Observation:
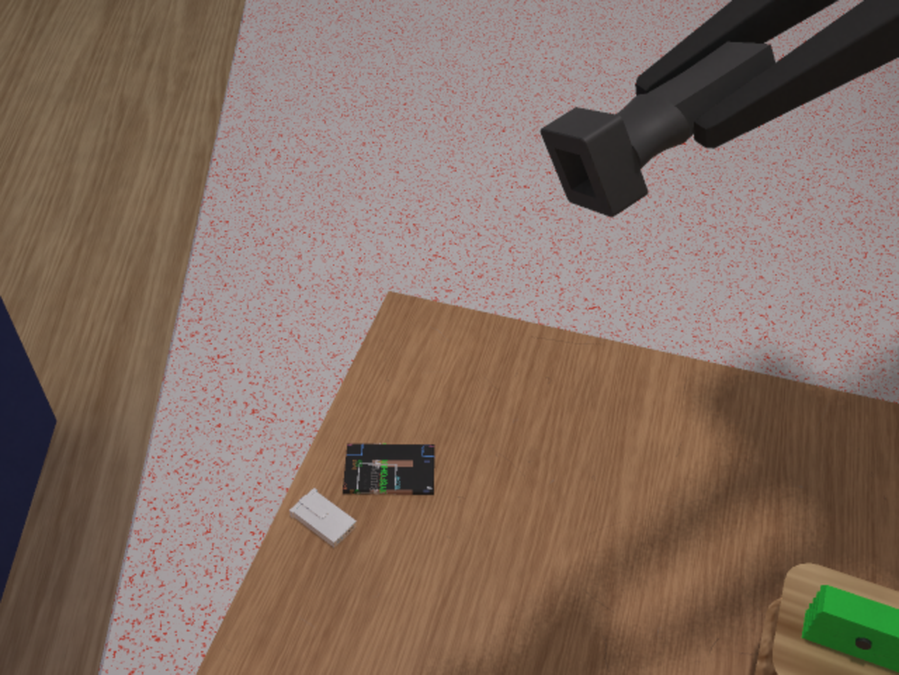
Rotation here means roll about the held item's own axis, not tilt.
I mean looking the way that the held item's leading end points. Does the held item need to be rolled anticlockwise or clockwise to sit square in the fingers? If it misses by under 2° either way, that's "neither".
anticlockwise

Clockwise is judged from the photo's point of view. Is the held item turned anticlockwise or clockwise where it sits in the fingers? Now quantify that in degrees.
anticlockwise, 23°
